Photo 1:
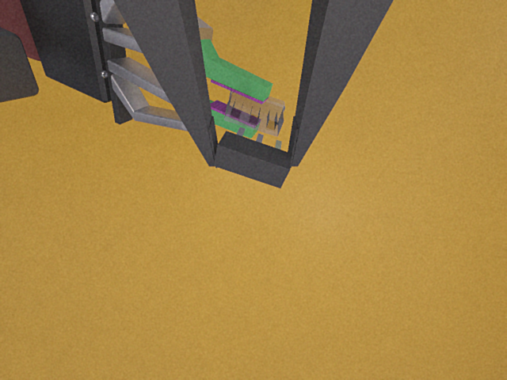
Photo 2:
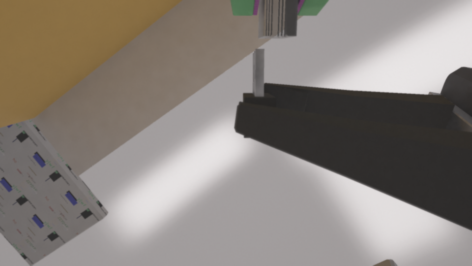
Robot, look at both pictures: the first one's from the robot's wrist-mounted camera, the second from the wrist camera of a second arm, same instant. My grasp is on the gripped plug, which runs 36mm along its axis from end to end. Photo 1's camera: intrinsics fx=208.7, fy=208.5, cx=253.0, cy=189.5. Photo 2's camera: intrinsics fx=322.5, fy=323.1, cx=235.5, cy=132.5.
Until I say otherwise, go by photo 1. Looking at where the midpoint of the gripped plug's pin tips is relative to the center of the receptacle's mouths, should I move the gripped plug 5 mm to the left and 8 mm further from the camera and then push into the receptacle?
No. That move goes the wrong way. Swing the gripped plug's back end 5° to the right, pivoting on its leading end. Move the gripped plug 5 mm to the left and 8 mm nearer to the camera. Then slide it straight in.
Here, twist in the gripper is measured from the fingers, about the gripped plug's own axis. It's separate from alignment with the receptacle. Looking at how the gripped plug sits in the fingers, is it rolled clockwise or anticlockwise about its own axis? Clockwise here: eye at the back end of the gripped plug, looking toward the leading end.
Clockwise
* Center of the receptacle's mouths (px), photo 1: (253, 120)
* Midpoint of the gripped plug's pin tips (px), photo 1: (260, 136)
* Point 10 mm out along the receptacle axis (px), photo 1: (252, 126)
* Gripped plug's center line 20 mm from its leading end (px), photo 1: (255, 152)
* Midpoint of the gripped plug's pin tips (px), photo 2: (258, 51)
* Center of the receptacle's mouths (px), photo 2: (275, 37)
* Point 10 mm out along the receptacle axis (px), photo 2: (274, 61)
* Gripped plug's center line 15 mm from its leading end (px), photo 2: (257, 85)
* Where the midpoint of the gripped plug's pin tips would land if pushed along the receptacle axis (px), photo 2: (258, 37)
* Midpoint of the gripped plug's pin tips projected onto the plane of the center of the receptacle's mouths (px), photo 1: (260, 132)
